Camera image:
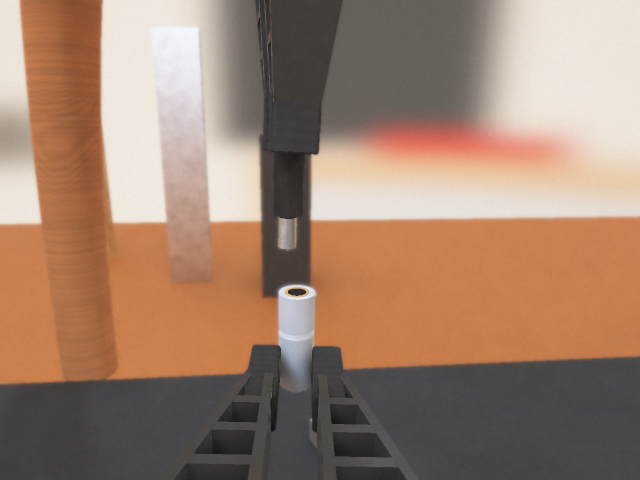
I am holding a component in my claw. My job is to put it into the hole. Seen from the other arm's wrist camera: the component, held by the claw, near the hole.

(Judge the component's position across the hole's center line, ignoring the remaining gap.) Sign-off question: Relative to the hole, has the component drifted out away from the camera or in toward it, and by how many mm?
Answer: Out away from the camera, 1.4 mm

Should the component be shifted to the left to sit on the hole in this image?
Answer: No

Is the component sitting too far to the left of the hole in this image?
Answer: Yes

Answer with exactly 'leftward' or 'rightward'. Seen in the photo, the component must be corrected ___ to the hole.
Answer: rightward
